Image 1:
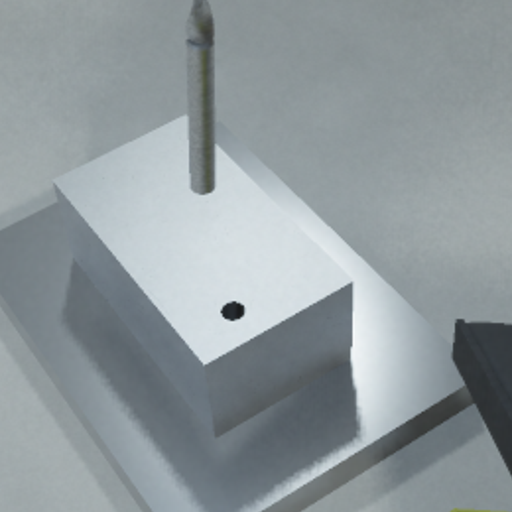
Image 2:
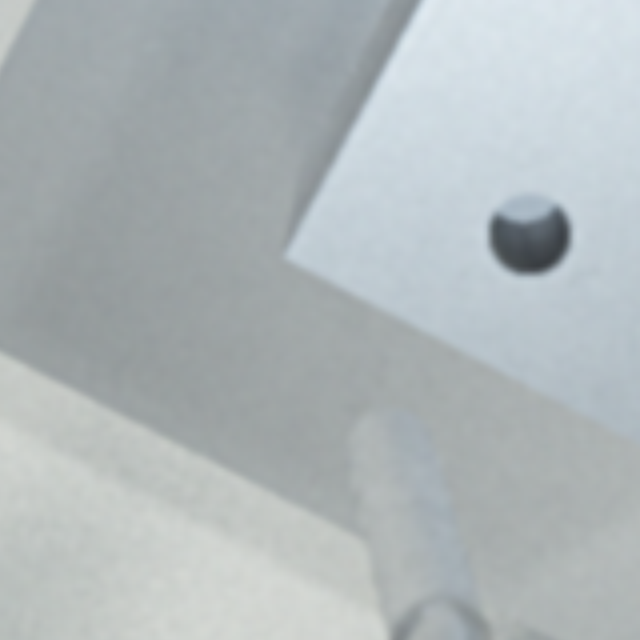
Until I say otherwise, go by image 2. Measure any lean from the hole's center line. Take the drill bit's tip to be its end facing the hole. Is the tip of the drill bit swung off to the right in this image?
No.

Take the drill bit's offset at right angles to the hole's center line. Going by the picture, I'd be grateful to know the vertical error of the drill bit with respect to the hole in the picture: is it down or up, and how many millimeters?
Down, 1.5 mm

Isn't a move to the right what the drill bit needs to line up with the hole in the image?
Yes

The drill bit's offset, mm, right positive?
-7.4 mm

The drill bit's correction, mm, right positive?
7.4 mm

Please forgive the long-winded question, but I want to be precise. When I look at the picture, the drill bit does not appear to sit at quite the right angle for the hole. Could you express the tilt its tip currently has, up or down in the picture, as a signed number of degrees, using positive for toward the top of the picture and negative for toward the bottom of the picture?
+2°

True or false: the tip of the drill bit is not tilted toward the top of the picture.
False
